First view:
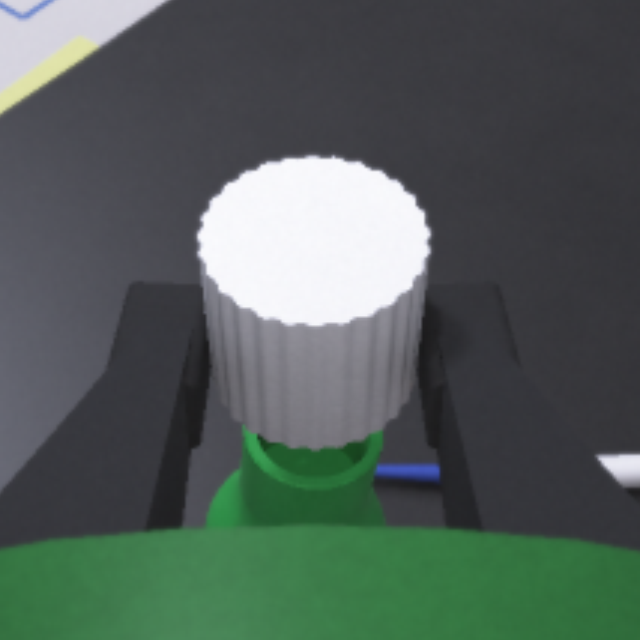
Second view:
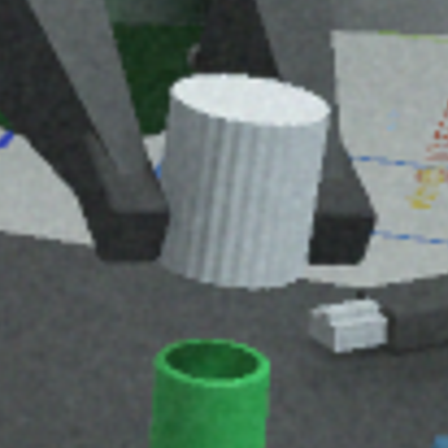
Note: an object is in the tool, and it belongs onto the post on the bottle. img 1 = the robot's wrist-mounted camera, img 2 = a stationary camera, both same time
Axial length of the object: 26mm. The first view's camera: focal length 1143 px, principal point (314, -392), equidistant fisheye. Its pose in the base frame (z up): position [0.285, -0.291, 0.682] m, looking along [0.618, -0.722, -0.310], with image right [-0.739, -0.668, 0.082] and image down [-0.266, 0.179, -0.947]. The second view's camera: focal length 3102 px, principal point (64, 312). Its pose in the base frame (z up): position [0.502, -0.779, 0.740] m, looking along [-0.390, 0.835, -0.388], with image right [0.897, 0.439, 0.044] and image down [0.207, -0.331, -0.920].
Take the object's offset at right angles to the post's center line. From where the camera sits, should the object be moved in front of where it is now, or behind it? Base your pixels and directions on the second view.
in front

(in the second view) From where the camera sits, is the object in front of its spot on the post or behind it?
behind

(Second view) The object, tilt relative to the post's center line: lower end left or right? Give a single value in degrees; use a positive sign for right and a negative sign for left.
-4

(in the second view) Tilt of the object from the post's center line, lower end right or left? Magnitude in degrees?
4 degrees left
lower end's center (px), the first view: (314, 367)
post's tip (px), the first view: (314, 431)
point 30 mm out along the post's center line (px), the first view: (335, 304)
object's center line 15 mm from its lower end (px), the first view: (314, 298)
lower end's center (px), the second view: (227, 259)
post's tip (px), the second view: (212, 361)
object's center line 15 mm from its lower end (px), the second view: (240, 169)
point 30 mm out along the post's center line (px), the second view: (224, 184)
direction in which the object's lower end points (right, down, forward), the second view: [-0.12, 0.93, 0.36]
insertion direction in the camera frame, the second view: [-0.04, 0.92, 0.39]
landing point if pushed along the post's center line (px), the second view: (220, 359)
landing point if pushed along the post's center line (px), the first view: (303, 433)
